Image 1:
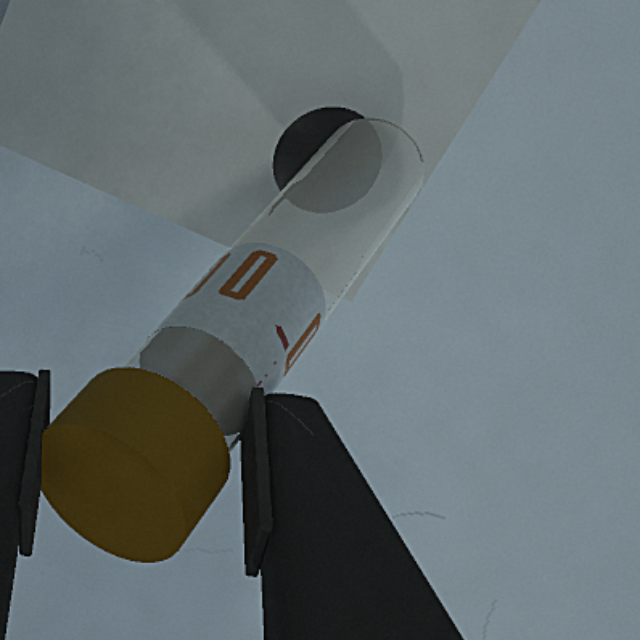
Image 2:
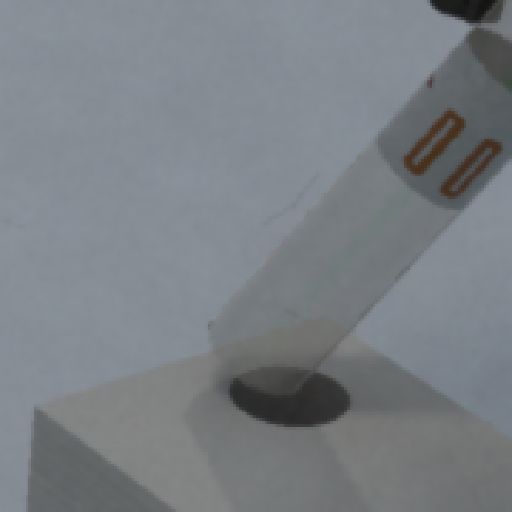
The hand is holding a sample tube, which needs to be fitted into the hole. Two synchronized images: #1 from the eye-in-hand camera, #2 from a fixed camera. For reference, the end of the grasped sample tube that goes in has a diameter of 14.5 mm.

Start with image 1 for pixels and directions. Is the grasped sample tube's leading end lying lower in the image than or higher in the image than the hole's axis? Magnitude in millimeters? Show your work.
Tip at (374, 163), hole at (327, 161)
Gap along the axis ≈ 3.6 mm
Pushed straight in, it lands at (370, 157)
Its miss has a component of 5.0 px toward the top of the picture
Scale that way ≈ 6.83 px/mm
Offset = 5.0 / 6.83 = 0.7 mm
Answer: Higher, 0.7 mm

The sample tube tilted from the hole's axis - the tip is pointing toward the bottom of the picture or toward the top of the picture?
Up

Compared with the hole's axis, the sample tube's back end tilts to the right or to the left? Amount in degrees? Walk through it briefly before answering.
Tip at (374, 163)
50 mm back along its center line: (216, 359)
If it were straight, that would be at (475, 300)
The difference has a component of 233.0 px to the left
At about 9.68 px/mm, that's 233.0 / 9.68 = 24.1 mm
Its back end leans asin(24.1 / 50) = 29° that way, so its tip points to the right
Answer: Left, 29°

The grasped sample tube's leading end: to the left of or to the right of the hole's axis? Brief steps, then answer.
Tip at (374, 163), hole at (327, 161)
Gap along the axis ≈ 3.6 mm
Pushed straight in, it lands at (370, 157)
Its miss has a component of 42.2 px to the right
Scale that way ≈ 6.94 px/mm
Offset = 42.2 / 6.94 = 6.1 mm
Answer: Right

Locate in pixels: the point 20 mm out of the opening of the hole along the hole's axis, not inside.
(351, 202)

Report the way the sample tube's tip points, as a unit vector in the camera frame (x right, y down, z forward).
[0.55, -0.58, 0.61]

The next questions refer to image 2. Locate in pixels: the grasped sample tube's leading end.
(248, 360)

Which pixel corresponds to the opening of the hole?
(289, 396)

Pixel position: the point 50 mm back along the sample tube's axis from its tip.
(491, 94)

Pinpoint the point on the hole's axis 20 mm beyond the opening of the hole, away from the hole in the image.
(304, 264)

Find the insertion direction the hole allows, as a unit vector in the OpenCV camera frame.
[0.01, 0.87, 0.49]

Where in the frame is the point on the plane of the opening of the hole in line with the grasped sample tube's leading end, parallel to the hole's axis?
(245, 384)
